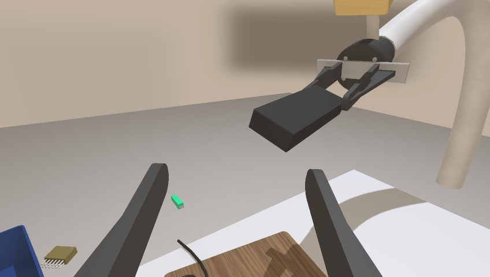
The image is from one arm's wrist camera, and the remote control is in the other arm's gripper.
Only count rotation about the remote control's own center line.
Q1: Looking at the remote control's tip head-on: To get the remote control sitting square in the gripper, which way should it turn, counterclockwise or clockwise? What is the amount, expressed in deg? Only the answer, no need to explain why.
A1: 19° counterclockwise
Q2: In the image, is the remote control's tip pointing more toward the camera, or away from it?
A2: toward
